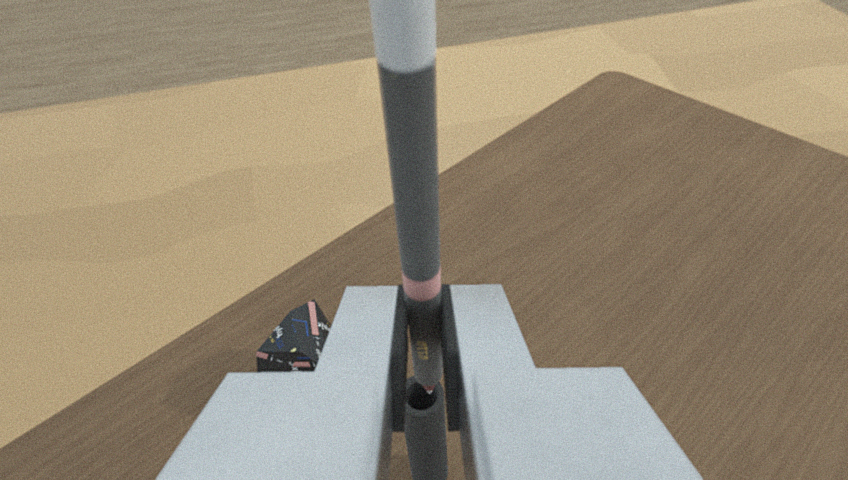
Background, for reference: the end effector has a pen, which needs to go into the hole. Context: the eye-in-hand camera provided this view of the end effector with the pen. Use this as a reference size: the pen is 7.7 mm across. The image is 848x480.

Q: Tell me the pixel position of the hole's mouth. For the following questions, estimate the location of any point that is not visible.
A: x=421, y=394
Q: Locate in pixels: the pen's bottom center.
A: x=429, y=392
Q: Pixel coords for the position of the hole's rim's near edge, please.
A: x=422, y=409
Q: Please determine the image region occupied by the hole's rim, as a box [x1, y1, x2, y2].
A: [405, 380, 437, 409]
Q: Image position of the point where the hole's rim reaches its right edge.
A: x=436, y=392
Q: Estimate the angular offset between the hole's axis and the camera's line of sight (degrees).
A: 29
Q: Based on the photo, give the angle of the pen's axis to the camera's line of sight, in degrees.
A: 22
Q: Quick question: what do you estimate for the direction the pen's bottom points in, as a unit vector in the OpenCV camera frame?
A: [0.04, 0.62, 0.79]
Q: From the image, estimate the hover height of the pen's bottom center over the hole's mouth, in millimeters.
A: 1.1
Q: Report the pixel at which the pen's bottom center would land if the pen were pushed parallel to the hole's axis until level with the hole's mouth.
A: x=429, y=394
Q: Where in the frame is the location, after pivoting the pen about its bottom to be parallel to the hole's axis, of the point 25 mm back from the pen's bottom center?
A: x=425, y=343
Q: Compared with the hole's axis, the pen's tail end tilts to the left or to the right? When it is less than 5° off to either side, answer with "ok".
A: ok
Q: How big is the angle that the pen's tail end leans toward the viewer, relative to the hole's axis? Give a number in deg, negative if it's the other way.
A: 7
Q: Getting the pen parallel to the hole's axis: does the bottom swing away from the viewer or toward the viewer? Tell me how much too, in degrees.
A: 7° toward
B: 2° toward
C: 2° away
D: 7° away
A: A
